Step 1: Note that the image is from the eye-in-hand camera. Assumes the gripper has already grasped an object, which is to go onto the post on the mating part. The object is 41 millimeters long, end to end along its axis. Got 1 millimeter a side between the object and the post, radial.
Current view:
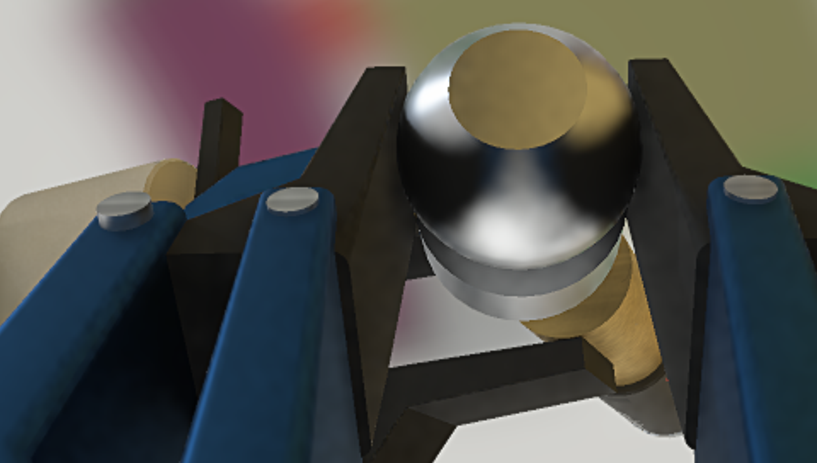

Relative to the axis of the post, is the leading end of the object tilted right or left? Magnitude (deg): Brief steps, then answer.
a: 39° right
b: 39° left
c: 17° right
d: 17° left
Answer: Leading end at (521, 223)
30 mm back along its center line: (518, 131)
If it were straight, that would be at (448, 140)
The difference has a component of 67.2 px right
At about 7.77 px/mm, that's 67.2 / 7.77 = 8.6 mm
Its tail end leans asin(8.6 / 30) = 17° that way, so its leading end points left
Final answer: d
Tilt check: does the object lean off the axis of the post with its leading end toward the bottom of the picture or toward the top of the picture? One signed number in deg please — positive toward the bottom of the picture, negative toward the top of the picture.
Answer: 1
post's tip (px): (564, 269)
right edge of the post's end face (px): (631, 262)
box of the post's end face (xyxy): [500, 205, 632, 337]
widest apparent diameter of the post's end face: 136 px
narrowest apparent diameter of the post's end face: 127 px
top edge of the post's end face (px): (562, 205)
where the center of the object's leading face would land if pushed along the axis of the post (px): (561, 269)
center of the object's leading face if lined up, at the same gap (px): (524, 223)
